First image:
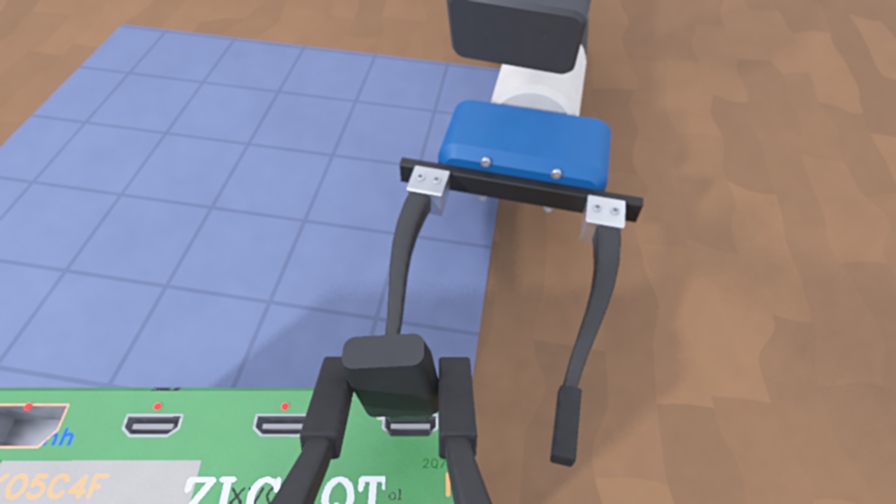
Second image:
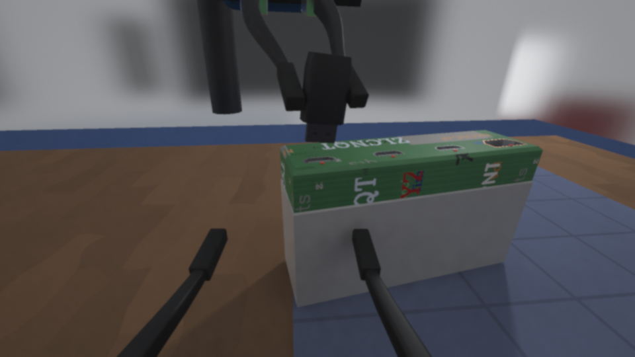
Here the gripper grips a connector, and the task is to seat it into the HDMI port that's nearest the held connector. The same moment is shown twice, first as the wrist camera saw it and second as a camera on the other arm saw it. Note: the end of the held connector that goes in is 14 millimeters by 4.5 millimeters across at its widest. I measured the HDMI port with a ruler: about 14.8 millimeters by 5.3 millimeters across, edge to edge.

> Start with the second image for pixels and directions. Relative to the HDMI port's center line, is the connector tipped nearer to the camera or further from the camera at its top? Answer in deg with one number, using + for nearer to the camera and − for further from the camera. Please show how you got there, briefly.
If it were straight, the connector would be seen about 73° from end-on
It's seen about 75° from end-on
Its top leans 75 - 73 = 2° further from the camera, so its lower end points nearer to the camera
Answer: -2
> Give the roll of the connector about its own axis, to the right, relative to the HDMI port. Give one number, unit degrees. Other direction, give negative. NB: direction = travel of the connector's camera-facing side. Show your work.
Across its lower end, its midline runs from [304, 140] to [333, 142]
Matched to the HDMI port, that would run from [304, 140] to [333, 142]
So it's rolled about 0°
Answer: 0
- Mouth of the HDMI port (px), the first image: [410, 425]
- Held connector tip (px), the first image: [409, 413]
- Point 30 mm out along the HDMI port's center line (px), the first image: [406, 381]
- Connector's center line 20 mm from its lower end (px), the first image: [396, 383]
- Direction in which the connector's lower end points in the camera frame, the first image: [0.09, 0.60, 0.80]
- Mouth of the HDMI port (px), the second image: [319, 159]
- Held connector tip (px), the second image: [319, 141]
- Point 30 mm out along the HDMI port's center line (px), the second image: [319, 95]
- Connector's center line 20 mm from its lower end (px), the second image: [324, 97]
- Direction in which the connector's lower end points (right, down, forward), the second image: [-0.12, 0.92, 0.38]
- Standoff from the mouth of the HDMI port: 9.0 mm
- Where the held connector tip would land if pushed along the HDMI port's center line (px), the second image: [319, 159]
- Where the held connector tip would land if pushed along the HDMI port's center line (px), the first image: [410, 425]
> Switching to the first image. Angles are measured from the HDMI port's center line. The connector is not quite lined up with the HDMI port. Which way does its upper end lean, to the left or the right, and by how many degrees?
To the left, 7°
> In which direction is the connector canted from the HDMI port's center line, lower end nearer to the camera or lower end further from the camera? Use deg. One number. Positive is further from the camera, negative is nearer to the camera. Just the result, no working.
-1
